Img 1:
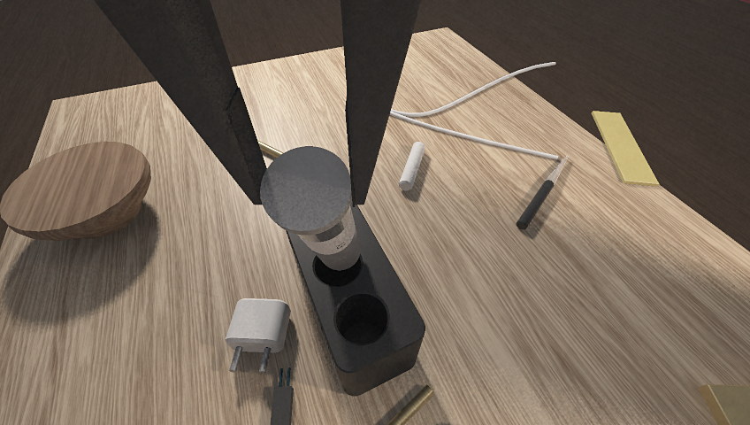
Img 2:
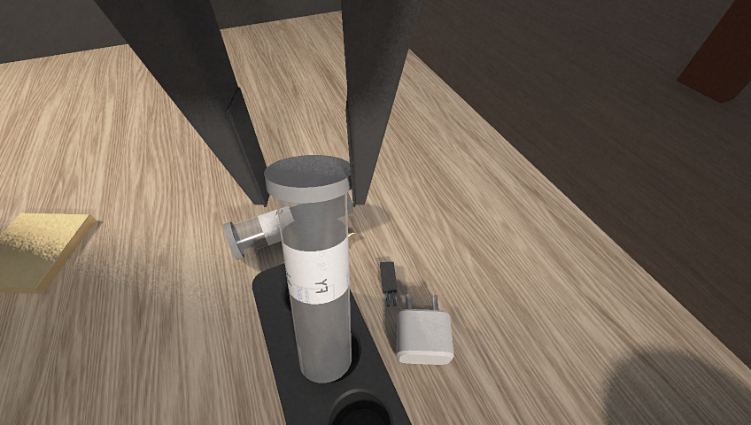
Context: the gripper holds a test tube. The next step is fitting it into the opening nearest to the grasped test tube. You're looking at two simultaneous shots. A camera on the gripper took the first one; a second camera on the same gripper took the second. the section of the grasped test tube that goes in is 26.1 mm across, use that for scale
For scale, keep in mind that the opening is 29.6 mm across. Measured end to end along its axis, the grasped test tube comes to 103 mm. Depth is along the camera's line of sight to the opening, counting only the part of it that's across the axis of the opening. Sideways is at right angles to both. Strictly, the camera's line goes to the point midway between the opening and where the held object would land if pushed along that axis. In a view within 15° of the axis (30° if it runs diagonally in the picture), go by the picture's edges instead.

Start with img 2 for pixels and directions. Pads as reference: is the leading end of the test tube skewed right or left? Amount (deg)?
1 deg left
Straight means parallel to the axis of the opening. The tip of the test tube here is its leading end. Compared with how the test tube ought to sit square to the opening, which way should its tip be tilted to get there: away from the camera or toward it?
Away from the camera
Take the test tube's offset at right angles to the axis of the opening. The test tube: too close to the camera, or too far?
Too close
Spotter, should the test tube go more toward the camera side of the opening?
No
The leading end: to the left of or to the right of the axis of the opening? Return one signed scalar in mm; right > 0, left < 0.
-4.2
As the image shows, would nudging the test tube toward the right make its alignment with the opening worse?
No
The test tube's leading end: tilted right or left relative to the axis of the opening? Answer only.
left
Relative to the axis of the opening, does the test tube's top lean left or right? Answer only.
right
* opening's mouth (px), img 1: [337, 263]
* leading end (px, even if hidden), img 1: [340, 250]
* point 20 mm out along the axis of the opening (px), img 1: [334, 246]
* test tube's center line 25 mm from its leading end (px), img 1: [335, 240]
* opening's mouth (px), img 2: [331, 350]
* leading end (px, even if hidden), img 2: [325, 360]
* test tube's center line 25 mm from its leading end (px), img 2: [322, 325]
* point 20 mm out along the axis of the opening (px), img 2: [327, 336]
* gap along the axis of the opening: 5.6 mm
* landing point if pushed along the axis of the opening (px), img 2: [327, 363]
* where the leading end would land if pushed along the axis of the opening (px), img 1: [340, 254]
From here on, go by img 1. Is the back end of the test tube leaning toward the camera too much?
Yes
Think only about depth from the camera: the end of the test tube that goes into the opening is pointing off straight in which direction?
Away from the camera
